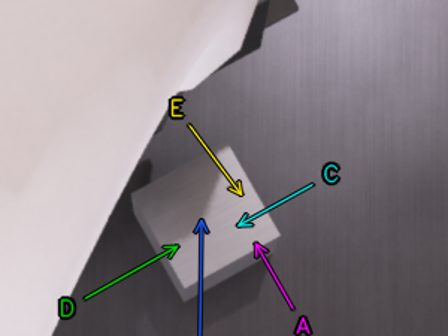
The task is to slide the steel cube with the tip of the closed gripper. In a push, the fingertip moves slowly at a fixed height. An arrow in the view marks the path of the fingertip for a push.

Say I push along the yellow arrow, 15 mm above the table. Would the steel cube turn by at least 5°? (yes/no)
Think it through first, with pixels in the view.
The push goes from [189, 125] to [241, 194].
In the view, it goes mostly down.
The center of mass is at [204, 224].
The push's line passes right of the center of mass.
Pushing down, right of the center of mass, turns it clockwise.
Answer: yes
